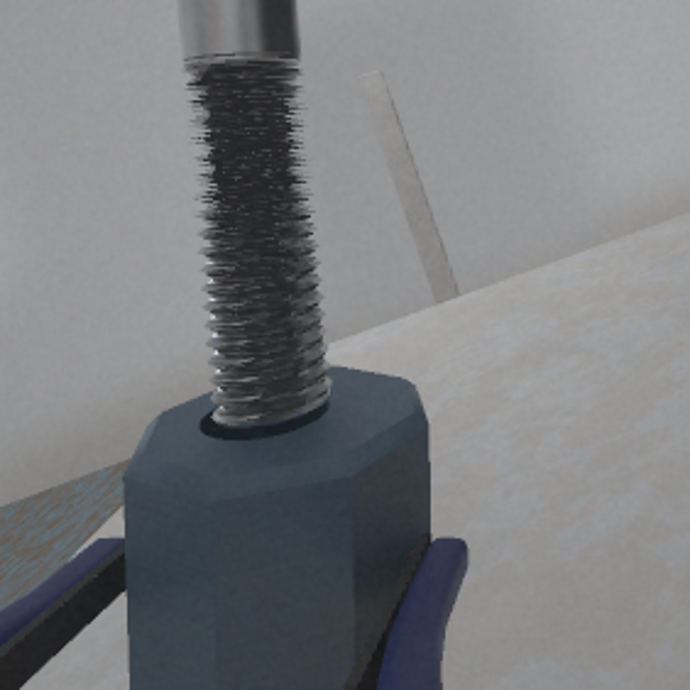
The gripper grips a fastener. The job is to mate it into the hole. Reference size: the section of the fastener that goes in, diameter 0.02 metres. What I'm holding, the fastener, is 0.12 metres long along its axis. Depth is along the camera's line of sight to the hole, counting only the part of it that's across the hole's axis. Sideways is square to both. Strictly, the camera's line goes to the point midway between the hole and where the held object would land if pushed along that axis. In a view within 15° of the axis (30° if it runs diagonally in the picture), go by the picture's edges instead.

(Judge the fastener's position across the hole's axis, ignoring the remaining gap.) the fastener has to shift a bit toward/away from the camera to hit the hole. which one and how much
away, 2.2 mm

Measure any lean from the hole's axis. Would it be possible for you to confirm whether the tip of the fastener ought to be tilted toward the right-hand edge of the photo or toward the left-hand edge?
It ought to be tilted toward the left-hand edge.

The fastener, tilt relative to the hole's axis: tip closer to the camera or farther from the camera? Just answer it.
closer

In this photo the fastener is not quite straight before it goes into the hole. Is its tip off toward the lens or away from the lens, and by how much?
Toward the lens, 4°

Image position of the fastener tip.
(274, 408)

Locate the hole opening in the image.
(266, 413)

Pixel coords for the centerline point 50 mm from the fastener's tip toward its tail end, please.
(250, 132)

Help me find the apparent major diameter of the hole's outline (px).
132 px

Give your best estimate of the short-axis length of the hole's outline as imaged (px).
45 px

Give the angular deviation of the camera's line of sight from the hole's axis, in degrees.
69 degrees

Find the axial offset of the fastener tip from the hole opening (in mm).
1.6 mm

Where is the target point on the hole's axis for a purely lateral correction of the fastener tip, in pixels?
(266, 404)

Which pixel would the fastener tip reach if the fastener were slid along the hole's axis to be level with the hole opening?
(274, 416)

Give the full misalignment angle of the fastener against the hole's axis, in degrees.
5 degrees
